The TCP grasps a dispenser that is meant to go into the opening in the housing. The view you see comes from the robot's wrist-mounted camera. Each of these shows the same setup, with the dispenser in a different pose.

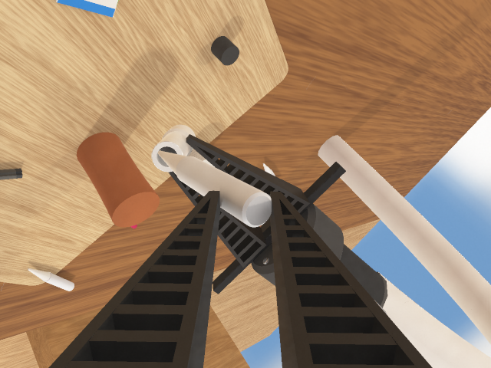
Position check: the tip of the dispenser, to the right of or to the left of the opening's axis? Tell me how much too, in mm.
0.9 mm right
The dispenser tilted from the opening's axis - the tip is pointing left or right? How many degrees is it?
31° left
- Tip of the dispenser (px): [159, 152]

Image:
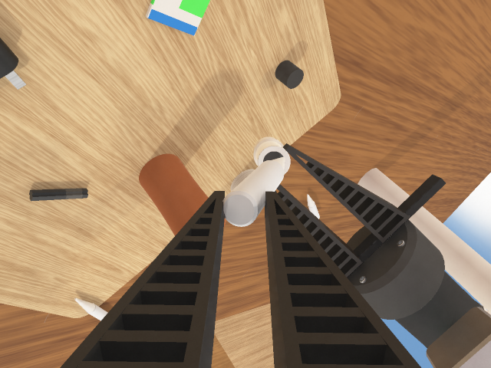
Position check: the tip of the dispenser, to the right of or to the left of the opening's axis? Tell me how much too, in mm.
4.8 mm right
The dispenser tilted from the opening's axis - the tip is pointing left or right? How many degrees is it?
14° right
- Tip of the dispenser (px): [283, 159]

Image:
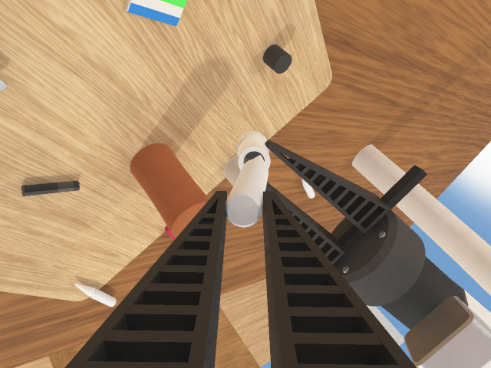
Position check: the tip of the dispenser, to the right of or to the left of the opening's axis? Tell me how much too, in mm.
3.2 mm right
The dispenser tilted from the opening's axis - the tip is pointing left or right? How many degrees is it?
5° right
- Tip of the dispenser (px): [260, 157]

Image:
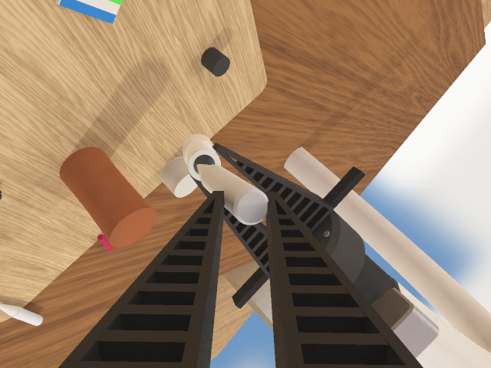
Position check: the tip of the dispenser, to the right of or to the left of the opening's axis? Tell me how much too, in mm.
3.4 mm left
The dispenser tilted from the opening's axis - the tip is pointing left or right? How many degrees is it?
7° left
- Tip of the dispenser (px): [198, 165]

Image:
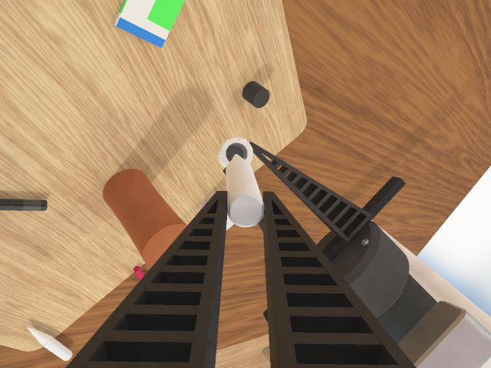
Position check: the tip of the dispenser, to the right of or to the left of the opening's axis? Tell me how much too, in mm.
0.4 mm left
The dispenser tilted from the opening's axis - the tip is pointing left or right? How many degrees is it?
0°
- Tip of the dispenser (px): [236, 156]

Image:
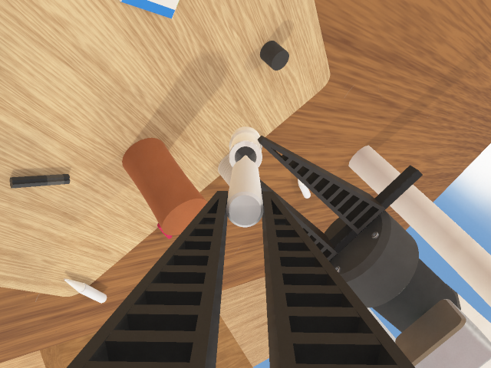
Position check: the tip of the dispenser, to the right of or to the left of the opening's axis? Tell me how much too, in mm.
0.0 mm
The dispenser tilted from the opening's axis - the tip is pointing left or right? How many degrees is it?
0°
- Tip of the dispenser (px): [245, 157]
